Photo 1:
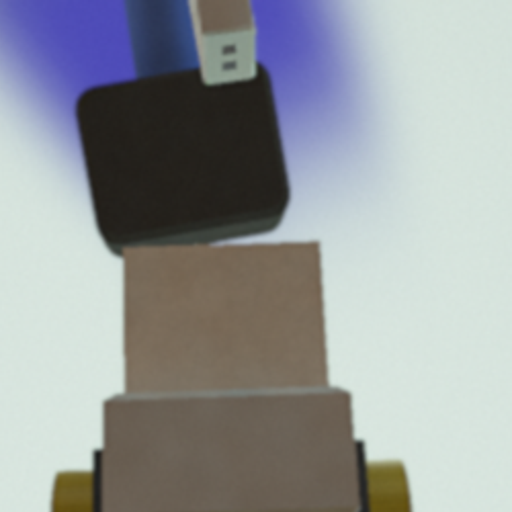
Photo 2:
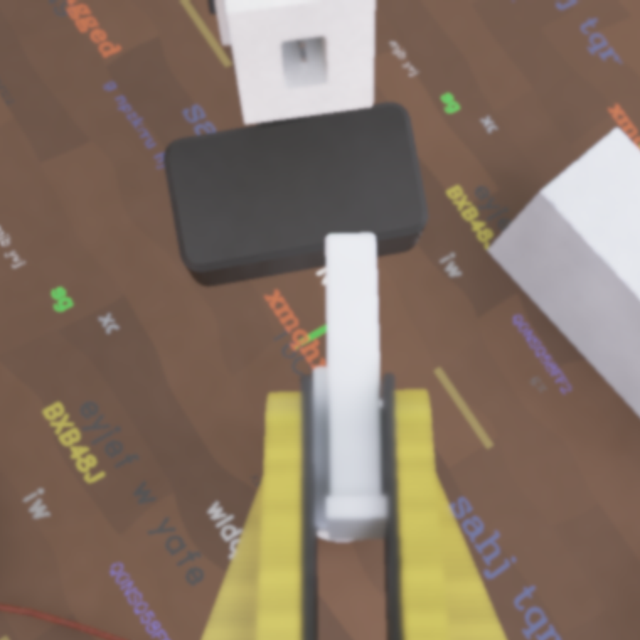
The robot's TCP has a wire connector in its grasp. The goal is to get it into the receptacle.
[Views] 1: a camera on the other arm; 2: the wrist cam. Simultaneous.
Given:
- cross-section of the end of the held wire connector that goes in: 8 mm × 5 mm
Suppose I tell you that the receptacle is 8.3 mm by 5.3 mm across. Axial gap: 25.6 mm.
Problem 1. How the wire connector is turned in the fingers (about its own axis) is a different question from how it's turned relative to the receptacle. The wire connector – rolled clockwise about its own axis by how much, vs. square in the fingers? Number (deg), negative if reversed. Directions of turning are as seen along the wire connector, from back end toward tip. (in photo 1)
0
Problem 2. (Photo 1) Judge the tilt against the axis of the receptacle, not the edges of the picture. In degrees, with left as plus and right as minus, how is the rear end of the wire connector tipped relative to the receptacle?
+8°
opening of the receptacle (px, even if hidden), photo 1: (223, 299)
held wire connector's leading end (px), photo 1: (229, 57)
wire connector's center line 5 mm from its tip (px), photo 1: (220, 13)
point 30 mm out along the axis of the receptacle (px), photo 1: (213, 16)
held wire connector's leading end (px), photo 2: (350, 250)
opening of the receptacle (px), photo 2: (305, 63)
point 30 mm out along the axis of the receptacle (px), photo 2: (343, 291)
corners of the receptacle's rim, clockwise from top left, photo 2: (279, 41), (326, 34), (328, 83), (284, 89)
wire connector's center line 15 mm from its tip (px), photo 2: (353, 384)
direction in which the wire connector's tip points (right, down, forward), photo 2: [-0.01, -0.94, 0.33]
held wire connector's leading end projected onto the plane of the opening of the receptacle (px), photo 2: (316, 58)
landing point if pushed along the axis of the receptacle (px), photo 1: (239, 301)
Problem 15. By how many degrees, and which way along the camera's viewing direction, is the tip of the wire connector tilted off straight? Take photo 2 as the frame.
2° toward the camera
